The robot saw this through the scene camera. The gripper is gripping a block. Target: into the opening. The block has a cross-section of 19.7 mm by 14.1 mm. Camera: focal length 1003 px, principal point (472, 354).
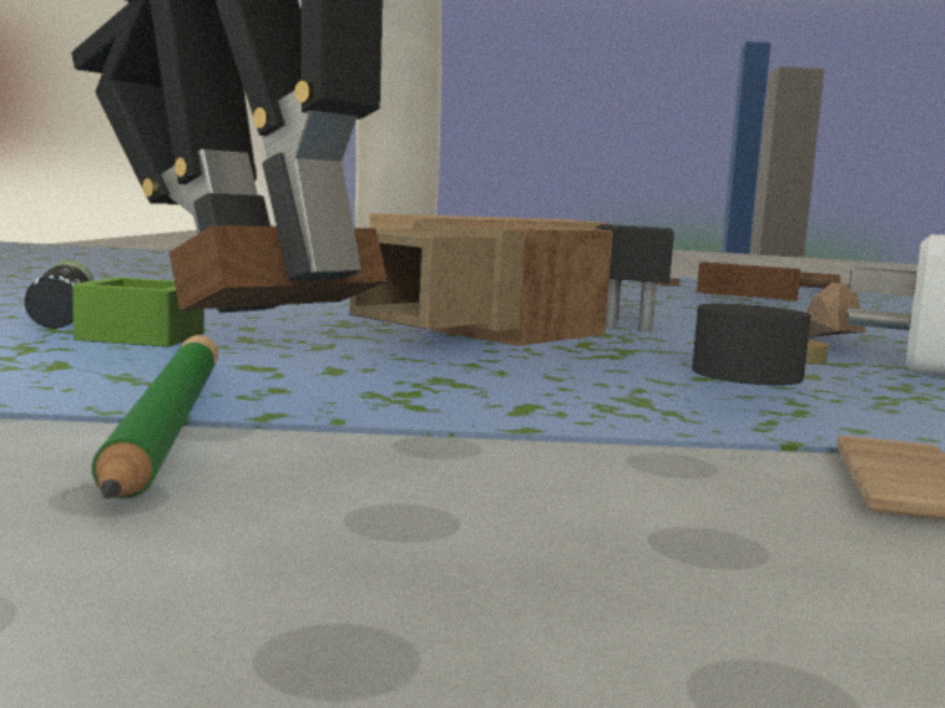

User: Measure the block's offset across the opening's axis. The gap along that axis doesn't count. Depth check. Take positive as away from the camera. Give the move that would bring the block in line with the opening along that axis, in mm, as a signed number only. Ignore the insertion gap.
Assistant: -3

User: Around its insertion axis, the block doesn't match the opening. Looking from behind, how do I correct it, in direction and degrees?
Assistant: Clockwise by 22°

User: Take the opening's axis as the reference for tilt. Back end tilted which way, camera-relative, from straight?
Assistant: Away from the camera.

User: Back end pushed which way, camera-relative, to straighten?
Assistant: Toward the camera.

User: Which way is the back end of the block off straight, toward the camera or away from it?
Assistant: Away from the camera, by 4°.

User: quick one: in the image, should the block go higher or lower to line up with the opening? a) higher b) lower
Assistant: b
